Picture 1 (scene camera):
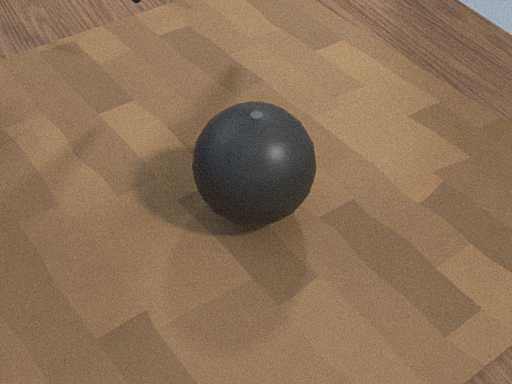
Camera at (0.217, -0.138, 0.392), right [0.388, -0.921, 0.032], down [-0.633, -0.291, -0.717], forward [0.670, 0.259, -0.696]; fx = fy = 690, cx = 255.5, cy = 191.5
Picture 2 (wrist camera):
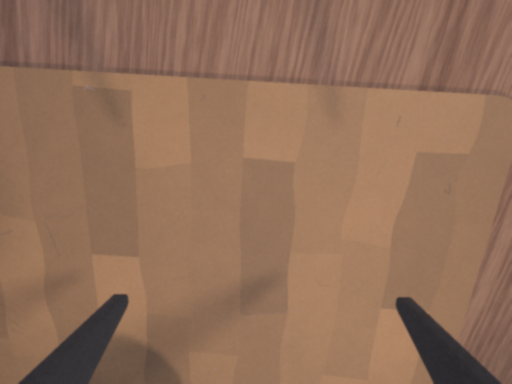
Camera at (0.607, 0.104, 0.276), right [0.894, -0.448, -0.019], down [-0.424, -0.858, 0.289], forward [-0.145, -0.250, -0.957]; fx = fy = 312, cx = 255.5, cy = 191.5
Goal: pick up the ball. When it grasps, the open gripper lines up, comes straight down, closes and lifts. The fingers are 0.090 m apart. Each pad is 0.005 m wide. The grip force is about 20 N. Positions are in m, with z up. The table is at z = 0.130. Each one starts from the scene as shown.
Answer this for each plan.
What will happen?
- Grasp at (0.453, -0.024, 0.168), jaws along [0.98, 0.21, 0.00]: It slips out as the fingers close.
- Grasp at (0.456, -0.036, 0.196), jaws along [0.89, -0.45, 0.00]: The fingers miss it, and close on air.
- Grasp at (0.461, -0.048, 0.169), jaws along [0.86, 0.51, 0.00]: It's held firmly, and lifts cleanly.
